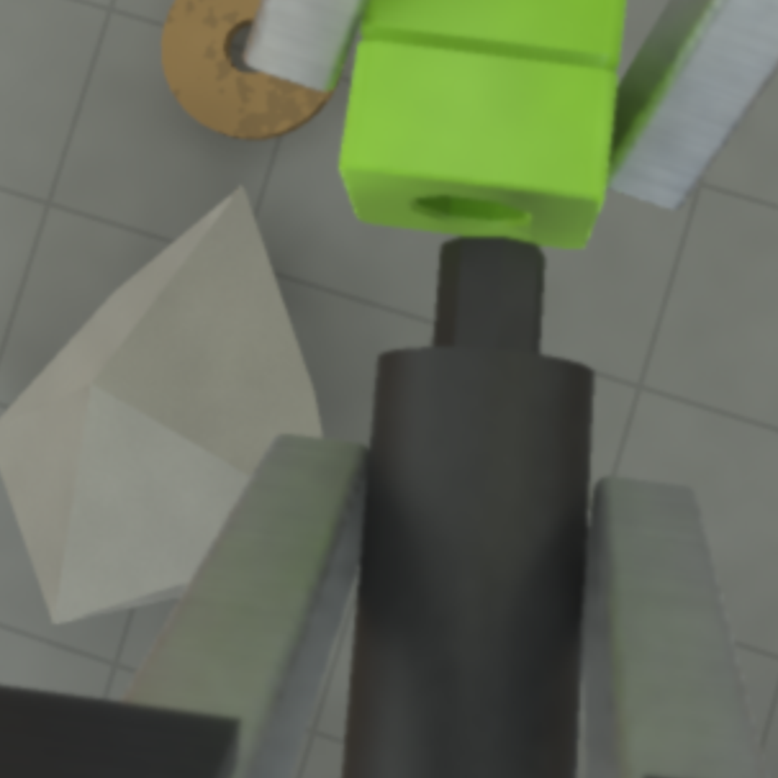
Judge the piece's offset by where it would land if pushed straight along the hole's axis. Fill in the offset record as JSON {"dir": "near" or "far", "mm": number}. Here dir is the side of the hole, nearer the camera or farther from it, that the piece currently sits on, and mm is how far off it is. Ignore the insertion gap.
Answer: {"dir": "near", "mm": 5.0}
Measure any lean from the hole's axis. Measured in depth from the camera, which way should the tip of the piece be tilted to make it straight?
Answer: Toward the camera
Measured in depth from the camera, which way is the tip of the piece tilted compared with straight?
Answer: Away from the camera
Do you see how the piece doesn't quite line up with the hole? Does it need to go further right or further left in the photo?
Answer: It needs to go further left.
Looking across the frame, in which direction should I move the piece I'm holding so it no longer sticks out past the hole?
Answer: To the left.
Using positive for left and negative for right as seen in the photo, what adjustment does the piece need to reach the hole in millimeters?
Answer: +2.9 mm
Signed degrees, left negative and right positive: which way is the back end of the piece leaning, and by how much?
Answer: +4°
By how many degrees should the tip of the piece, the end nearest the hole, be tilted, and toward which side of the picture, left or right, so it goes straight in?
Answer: 4° to the right
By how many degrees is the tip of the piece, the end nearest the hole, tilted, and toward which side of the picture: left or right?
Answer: 4° to the left
